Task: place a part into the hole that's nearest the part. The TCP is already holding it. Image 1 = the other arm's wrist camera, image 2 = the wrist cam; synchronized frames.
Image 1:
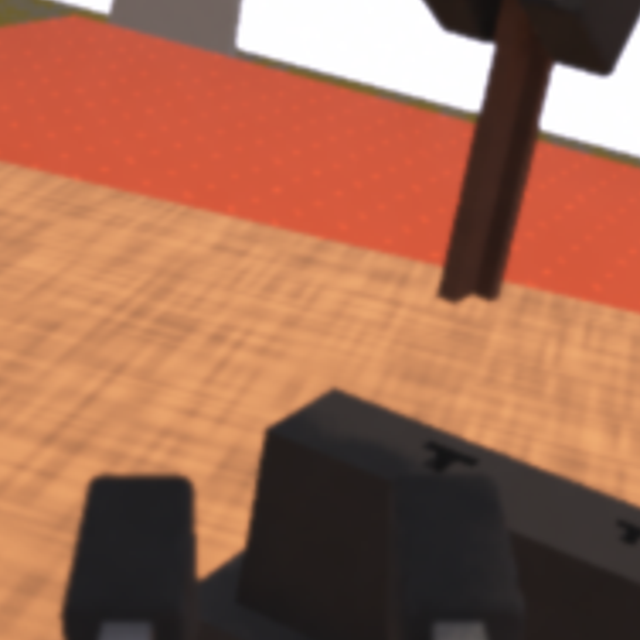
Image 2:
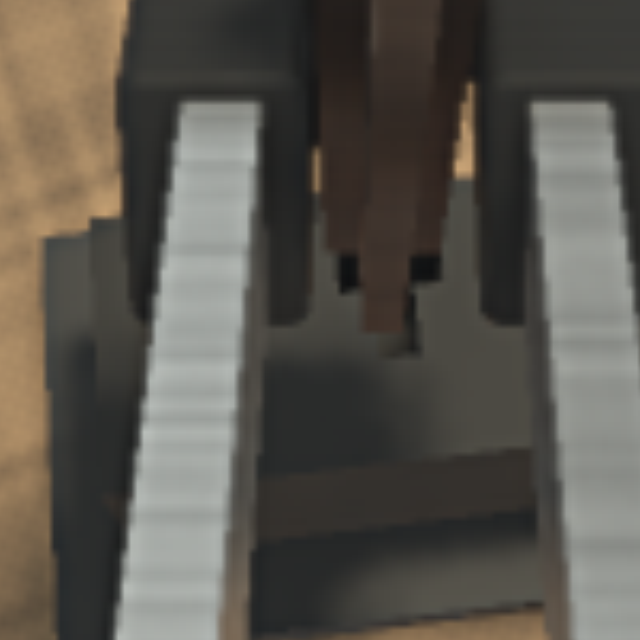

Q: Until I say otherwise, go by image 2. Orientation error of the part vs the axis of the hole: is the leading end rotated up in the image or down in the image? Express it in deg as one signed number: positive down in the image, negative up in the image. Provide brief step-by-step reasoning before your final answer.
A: Leading end at [381, 273]
50 mm back along its center line: [399, 30]
If it were straight, that would be at [376, 10]
The difference has a component of 20.1 px down in the image
At about 19.54 px/mm, that's 20.1 / 19.54 = 1.0 mm
Its rear end leans asin(1.0 / 50) = 1° that way, so its leading end points up in the image
Final answer: -1
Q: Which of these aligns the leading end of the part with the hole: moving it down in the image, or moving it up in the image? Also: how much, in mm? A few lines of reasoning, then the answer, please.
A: Leading end at [381, 273], hole at [394, 301]
Gap along the axis ≈ 26.7 mm
Pushed straight in, it lands at [383, 360]
Its miss has a component of 59.1 px down in the image
Scale that way ≈ 12.97 px/mm
Offset = 59.1 / 12.97 = 4.6 mm
Final answer: 4.6 mm up
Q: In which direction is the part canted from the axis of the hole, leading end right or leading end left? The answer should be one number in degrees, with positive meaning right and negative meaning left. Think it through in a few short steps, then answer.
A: Leading end at [381, 273]
50 mm back along its center line: [399, 30]
If it were straight, that would be at [376, 10]
The difference has a component of 22.9 px right
At about 20.59 px/mm, that's 22.9 / 20.59 = 1.1 mm
Its rear end leans asin(1.1 / 50) = 1° that way, so its leading end points left
Final answer: -1
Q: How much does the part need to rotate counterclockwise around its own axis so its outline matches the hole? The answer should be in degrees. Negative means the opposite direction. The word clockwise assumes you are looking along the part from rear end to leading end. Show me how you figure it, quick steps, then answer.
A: Across its leading end, its midline runs from [322, 272] to [441, 273]
Matched to the hole, that would run from [322, 279] to [440, 266]
So it's rolled about 7° clockwise
Final answer: +7
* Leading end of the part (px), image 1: [459, 294]
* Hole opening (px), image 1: [443, 459]
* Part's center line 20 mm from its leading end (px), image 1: [492, 155]
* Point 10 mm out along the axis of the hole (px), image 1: [456, 398]
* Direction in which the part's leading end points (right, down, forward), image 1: [-0.17, 0.90, 0.41]
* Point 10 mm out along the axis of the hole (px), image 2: [394, 269]
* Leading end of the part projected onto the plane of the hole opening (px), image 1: [422, 466]
